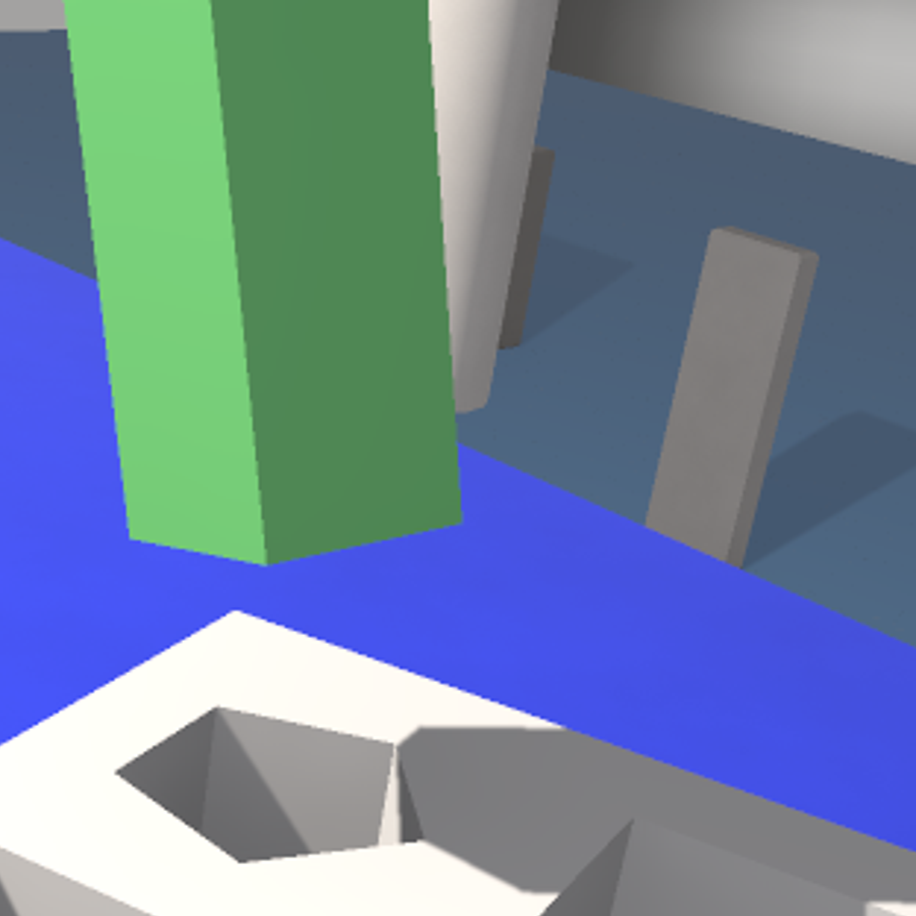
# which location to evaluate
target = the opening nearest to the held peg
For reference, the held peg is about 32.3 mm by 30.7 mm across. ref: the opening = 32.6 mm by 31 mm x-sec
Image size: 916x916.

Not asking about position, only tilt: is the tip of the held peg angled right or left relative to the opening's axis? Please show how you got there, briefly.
Tip at (302, 517)
30 mm back along its center line: (273, 202)
If it were straight, that would be at (344, 209)
The difference has a component of 72.7 px left
At about 10.95 px/mm, that's 72.7 / 10.95 = 6.6 mm
Its tail end leans asin(6.6 / 30) = 13° that way, so its tip points right
Final answer: right

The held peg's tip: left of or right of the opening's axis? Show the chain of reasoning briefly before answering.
Tip at (302, 517), opening at (277, 782)
Gap along the axis ≈ 29.2 mm
Pushed straight in, it lands at (266, 776)
Its miss has a component of 11.6 px left
Scale that way ≈ 9.63 px/mm
Offset = 11.6 / 9.63 = 1.2 mm
Final answer: left

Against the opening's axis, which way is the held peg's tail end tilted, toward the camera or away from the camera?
away

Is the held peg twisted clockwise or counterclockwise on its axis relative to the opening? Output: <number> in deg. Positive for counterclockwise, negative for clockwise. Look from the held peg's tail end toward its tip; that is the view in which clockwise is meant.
+1
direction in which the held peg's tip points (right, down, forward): [0.11, 0.94, 0.32]
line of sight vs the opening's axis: 61°
